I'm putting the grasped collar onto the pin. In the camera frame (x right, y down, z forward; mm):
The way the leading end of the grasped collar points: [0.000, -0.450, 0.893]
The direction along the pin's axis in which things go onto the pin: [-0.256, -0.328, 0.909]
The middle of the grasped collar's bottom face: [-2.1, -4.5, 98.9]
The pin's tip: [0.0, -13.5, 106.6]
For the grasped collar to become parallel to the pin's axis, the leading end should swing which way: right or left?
left

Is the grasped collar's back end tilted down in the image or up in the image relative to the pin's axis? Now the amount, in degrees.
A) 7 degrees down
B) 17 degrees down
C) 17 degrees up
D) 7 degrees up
A

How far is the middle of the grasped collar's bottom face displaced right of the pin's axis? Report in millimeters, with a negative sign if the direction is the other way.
-5

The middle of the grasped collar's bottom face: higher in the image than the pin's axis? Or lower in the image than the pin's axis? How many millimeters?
6 mm lower
